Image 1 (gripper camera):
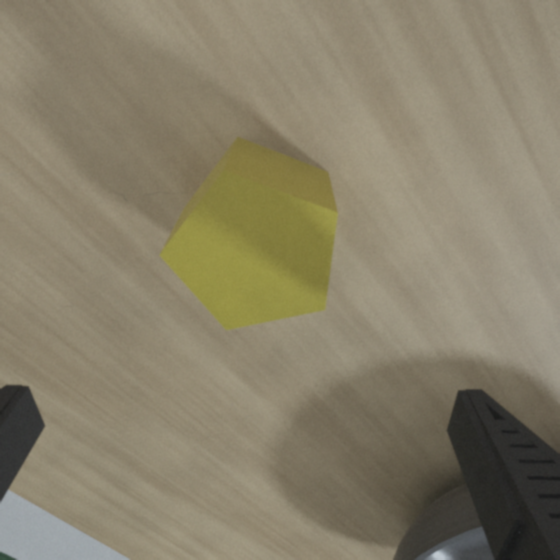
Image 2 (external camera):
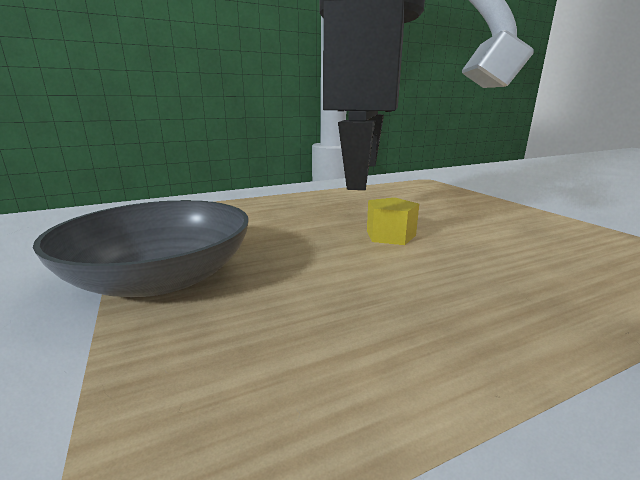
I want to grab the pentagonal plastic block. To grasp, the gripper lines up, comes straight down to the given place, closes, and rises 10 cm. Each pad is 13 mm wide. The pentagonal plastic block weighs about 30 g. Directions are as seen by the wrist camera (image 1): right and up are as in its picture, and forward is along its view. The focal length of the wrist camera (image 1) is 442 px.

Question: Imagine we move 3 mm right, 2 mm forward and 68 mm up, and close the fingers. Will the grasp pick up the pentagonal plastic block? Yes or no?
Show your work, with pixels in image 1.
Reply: Open fingertips: (56, 103) and (461, 102)
Their height above the table: 12 mm
Way in: clear.
Between the pads: nothing. They close 4 mm to the side of it.
Answer: No
